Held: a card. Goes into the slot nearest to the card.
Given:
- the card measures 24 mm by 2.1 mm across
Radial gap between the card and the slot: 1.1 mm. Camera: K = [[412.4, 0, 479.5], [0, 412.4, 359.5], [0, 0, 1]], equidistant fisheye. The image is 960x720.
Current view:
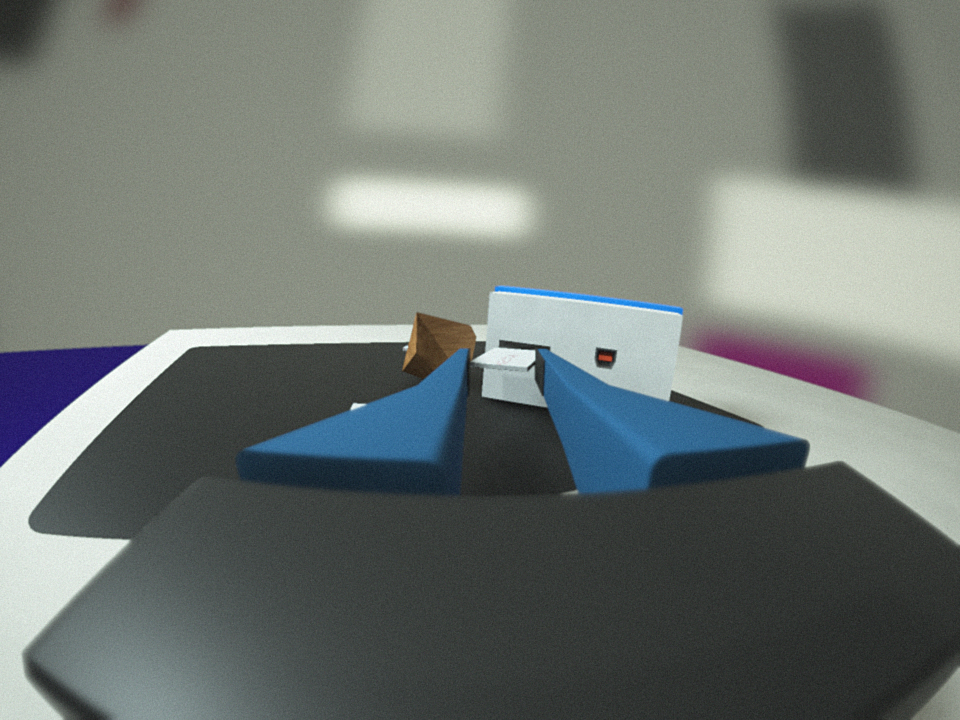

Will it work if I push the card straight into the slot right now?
Not yet. Twist the card 4° clockwise, as seen from its tail end. Then slide it straight in.
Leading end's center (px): (519, 351)
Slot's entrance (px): (524, 347)
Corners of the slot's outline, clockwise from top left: (499, 339), (550, 346), (549, 355), (498, 348)
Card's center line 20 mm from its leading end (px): (506, 360)
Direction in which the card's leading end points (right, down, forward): [0.35, -0.20, 0.91]
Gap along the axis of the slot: 12 mm
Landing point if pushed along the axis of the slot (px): (524, 347)
